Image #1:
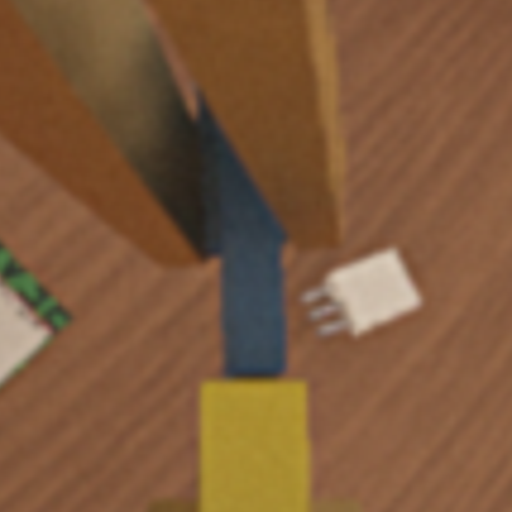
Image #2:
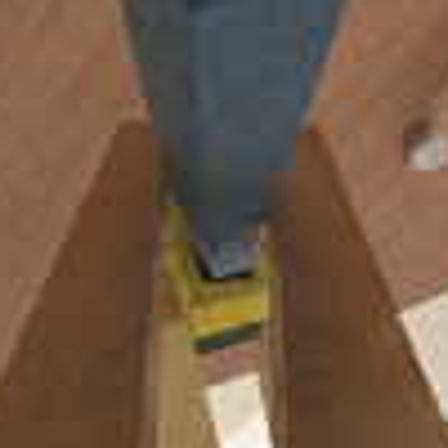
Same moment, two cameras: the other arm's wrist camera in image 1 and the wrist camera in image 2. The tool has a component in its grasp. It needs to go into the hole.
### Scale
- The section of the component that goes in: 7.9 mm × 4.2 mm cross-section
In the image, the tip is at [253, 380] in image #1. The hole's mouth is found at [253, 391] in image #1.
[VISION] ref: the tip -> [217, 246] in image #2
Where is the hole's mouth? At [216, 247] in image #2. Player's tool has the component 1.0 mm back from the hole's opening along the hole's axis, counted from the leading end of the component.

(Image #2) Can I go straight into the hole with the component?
No. Roll the component 13 deg clockwise, as seen from its back end. Then guide it straight in.
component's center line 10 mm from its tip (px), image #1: [249, 271]
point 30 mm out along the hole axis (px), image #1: [253, 81]
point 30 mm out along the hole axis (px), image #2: [231, 133]
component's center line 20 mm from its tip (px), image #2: [218, 179]
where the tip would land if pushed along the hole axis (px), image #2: [217, 249]
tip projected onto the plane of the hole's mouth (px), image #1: [253, 391]
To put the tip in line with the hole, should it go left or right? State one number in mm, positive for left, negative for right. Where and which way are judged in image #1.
0.0
